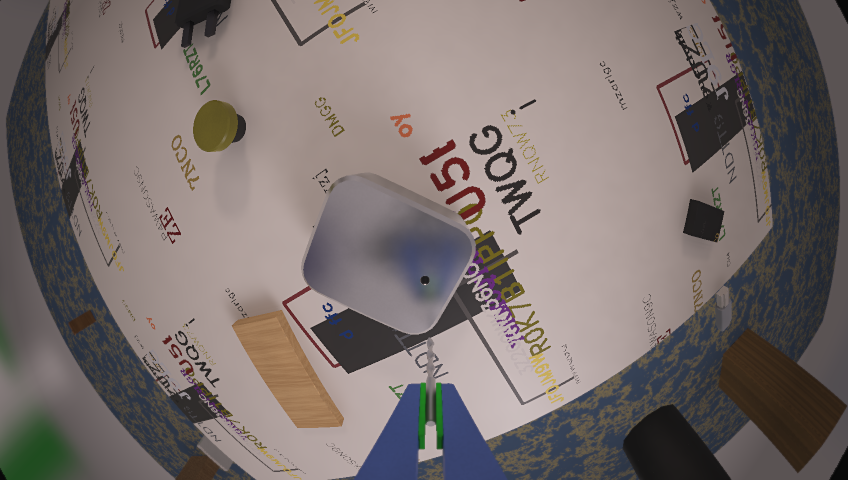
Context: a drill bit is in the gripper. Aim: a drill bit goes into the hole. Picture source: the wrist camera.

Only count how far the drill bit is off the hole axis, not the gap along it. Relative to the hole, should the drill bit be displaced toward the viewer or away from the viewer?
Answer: Toward the viewer
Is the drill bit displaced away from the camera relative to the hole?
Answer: Yes
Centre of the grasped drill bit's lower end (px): [430, 340]
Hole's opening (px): [424, 280]
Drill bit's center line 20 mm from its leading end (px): [430, 367]
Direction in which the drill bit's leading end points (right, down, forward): [0.04, -0.24, 0.97]
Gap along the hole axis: 5 mm
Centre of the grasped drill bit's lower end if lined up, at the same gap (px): [424, 285]
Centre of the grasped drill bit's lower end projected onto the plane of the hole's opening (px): [430, 333]
